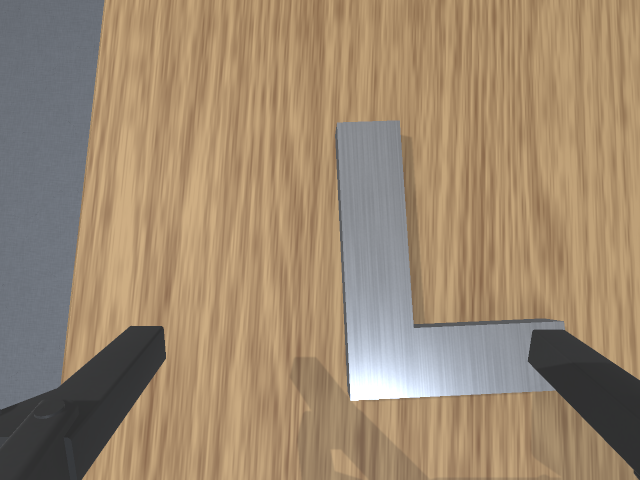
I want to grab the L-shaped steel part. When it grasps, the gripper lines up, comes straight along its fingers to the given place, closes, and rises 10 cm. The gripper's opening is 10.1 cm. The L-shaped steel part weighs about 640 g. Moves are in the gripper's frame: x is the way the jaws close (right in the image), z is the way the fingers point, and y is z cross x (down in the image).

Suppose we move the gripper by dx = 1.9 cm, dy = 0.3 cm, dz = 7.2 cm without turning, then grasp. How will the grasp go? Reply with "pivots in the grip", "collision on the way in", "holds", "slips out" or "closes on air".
holds

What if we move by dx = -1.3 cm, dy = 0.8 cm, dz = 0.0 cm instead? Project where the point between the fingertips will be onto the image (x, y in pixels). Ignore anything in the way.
(301, 371)

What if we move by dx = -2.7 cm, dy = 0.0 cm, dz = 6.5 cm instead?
(275, 271)

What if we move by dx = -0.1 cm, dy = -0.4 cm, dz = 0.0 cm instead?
(346, 330)

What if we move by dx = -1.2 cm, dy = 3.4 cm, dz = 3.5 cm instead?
(306, 380)
